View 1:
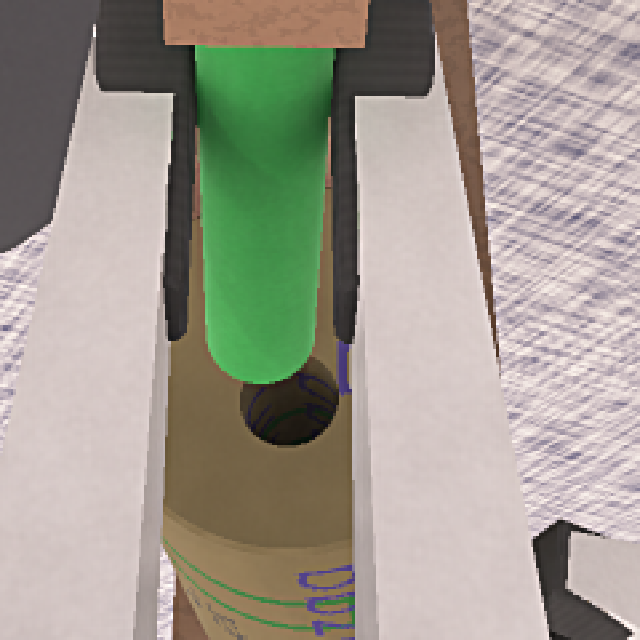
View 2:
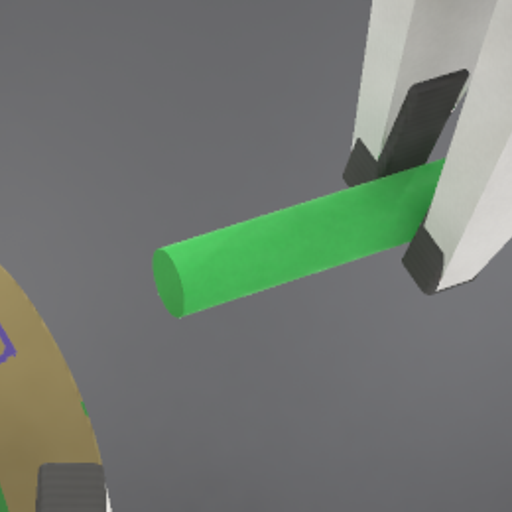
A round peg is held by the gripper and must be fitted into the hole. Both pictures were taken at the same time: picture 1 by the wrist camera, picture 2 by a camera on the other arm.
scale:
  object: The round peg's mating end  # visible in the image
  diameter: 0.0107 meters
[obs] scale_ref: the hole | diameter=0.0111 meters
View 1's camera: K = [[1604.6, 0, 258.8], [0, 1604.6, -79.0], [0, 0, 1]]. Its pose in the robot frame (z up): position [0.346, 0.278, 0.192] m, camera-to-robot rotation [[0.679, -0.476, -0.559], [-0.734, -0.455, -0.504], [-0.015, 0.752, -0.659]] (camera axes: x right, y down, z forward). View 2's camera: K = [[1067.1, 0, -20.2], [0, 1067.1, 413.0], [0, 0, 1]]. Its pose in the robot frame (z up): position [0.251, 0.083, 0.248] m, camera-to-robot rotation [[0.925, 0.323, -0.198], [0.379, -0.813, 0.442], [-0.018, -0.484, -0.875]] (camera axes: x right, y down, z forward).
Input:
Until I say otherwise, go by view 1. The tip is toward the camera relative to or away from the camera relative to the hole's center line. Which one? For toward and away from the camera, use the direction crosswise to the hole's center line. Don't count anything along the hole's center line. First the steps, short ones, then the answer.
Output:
View 1: tip at [260, 332], hole at [289, 398]
View 2: tip at [168, 283], hole at [26, 363]
Let g be the gap along the axis, d the offset away from view 1's camera, and s the offset to the right in view 1
s ≈ -1.0 mm
In view 1 it looks 6.7 mm out along the axis: 0.43 g + 0.9 d + 0.01 s = 6.7
In view 2 it looks 24.0 mm out along the axis: 0.96 g - 0.27 d + 0.06 s = 24.0
Solving: g = 23.9 mm, d = -4.0 mm
So: Toward
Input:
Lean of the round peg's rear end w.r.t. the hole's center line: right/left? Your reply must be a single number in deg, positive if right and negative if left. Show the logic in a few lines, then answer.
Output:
Tip at [260, 332]
50 mm back along its center line: [265, 24]
If it were straight, that would be at [170, 23]
The difference has a component of 90.5 px right
At about 13.37 px/mm, that's 90.5 / 13.37 = 6.8 mm
Its rear end leans asin(6.8 / 50) = 8° that way, so its tip points left
So: 8
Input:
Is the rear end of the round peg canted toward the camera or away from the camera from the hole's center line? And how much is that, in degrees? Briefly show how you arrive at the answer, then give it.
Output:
If it were straight, the round peg would be seen about 28° from end-on
It's seen about 26° from end-on
Its rear end leans 28 - 26 = 2° toward the camera, so its tip points away from the camera
So: Toward, 2°
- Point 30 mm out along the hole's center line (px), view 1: [251, 264]
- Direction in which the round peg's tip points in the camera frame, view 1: [-0.01, 0.65, 0.76]
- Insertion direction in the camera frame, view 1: [0.14, 0.65, 0.74]
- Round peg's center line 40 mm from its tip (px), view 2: [405, 206]
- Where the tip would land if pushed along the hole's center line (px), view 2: [27, 349]
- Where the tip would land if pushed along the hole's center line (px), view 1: [290, 434]
